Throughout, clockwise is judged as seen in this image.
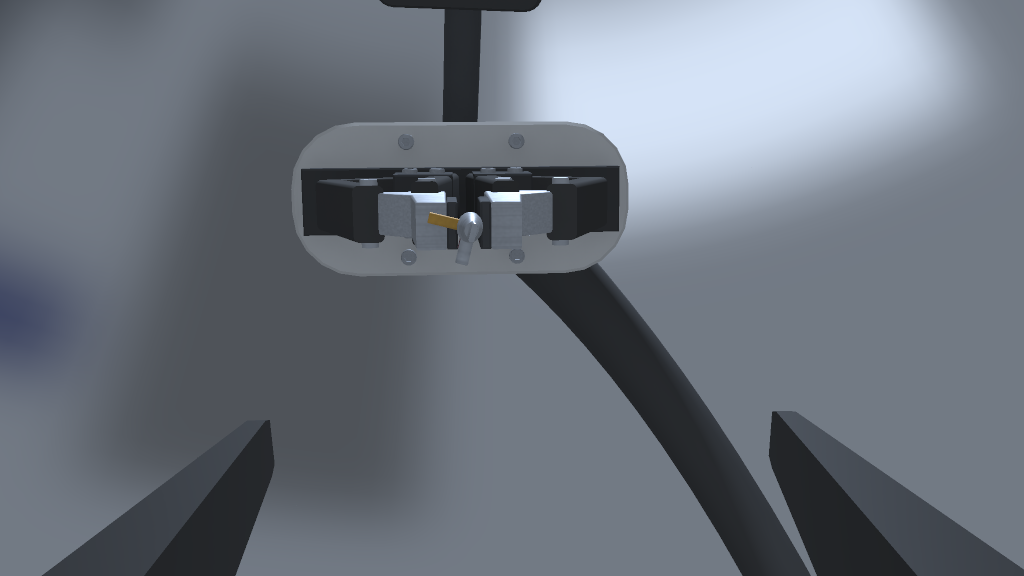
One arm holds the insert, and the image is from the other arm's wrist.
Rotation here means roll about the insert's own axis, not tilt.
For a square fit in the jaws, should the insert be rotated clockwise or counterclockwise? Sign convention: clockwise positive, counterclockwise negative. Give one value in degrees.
-14
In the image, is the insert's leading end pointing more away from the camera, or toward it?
toward
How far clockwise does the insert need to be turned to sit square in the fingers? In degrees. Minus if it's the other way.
-14
